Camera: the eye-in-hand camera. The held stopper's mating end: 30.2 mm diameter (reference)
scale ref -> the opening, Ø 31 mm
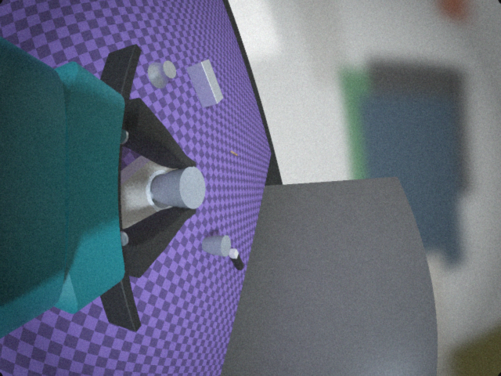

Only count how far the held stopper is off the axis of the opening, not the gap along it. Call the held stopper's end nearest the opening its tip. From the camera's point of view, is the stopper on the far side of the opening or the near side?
The near side

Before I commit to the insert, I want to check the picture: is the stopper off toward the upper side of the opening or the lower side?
It's off toward the upper side in the picture.

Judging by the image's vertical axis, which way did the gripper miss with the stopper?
Up

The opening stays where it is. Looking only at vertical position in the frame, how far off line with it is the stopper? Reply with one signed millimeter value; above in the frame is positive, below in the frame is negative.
+1 mm
